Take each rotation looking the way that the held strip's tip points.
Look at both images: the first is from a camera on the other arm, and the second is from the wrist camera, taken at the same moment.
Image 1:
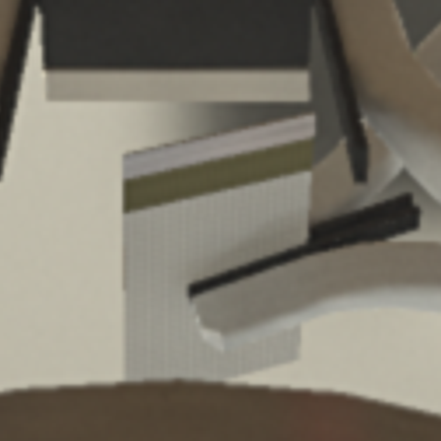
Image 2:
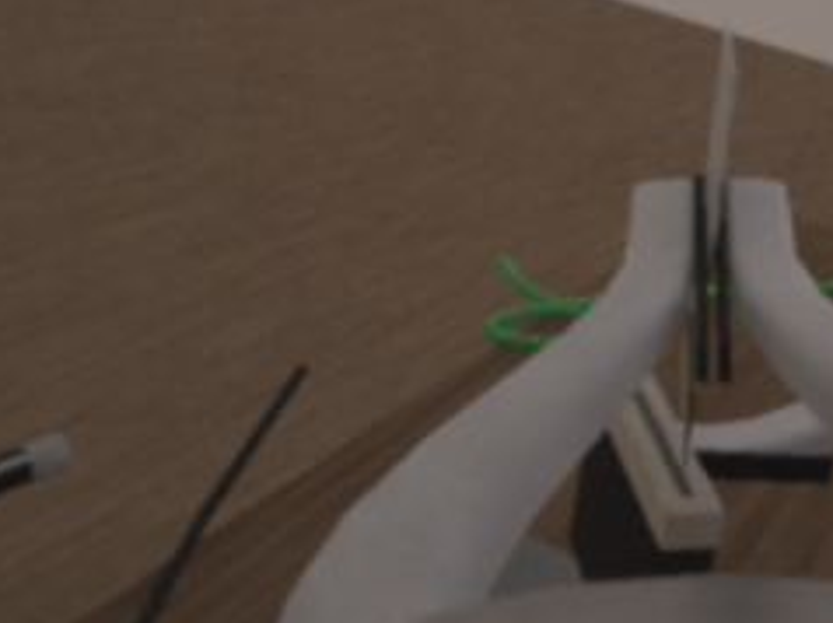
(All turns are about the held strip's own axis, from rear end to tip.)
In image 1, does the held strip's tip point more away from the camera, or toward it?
Toward

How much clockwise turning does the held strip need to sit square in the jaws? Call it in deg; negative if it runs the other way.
+0.7
